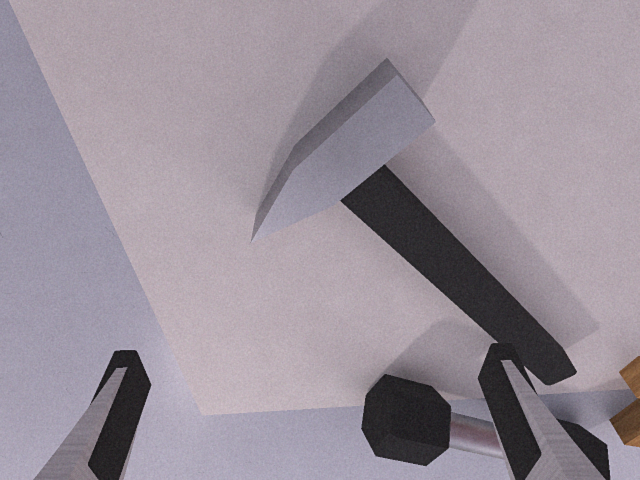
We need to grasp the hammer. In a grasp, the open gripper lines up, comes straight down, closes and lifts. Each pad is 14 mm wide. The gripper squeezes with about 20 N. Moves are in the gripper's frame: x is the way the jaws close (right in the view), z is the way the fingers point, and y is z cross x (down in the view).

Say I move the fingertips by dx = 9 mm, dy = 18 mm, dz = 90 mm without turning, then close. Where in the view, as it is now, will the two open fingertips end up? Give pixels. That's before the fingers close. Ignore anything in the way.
(231, 233) and (431, 230)

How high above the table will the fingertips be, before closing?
11 mm

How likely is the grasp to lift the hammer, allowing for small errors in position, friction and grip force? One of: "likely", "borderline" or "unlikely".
unlikely

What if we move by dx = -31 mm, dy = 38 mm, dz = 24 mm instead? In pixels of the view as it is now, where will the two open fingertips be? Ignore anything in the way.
(109, 376) and (361, 371)
